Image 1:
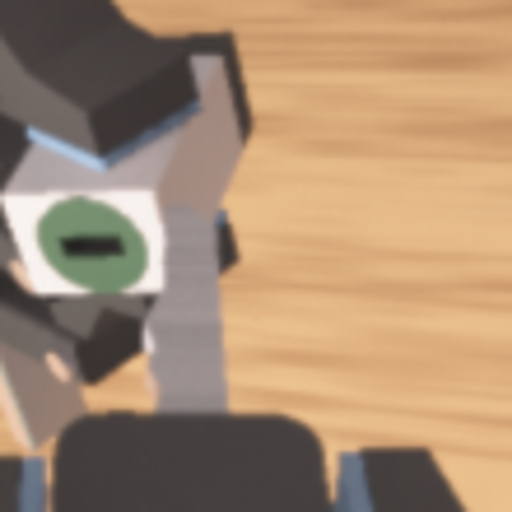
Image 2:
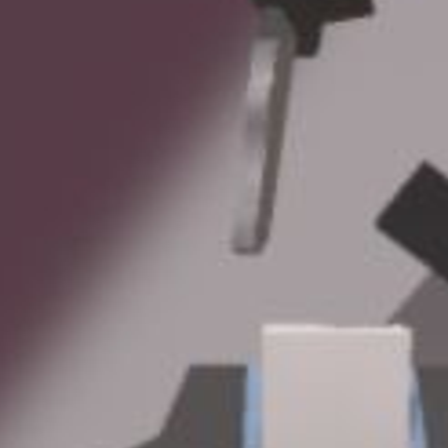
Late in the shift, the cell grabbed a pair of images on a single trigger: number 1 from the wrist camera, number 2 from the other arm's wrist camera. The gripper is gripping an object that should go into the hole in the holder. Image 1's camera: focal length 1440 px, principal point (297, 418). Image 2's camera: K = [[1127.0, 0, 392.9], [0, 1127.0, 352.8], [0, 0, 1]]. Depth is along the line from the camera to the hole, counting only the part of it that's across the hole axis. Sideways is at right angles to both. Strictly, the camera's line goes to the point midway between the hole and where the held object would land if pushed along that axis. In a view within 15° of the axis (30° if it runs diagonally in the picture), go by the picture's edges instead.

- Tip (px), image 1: (176, 215)
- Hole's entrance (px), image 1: (92, 246)
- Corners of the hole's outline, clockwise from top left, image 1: (57, 236), (120, 234), (127, 256), (64, 257)
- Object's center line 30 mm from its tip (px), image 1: (188, 441)
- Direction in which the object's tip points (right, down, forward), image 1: [-0.09, -0.74, 0.67]
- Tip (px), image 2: (245, 251)
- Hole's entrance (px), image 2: (332, 325)
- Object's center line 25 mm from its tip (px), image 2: (275, 46)
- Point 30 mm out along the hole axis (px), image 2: (334, 15)
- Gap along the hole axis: 7.8 mm
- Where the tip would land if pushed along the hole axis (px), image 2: (245, 323)
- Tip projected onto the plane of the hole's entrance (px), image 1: (197, 171)
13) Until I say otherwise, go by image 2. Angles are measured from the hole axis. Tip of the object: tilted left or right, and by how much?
Left by 7°
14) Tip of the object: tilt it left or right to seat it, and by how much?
Right by 7°
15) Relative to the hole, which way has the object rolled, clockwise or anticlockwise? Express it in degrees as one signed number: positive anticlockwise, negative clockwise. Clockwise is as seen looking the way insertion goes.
-17
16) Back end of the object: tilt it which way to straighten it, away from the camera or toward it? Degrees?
Toward the camera, 16°
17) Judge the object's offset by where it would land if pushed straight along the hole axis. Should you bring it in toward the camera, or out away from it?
In toward the camera
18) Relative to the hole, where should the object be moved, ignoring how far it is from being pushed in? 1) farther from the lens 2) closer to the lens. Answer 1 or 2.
2
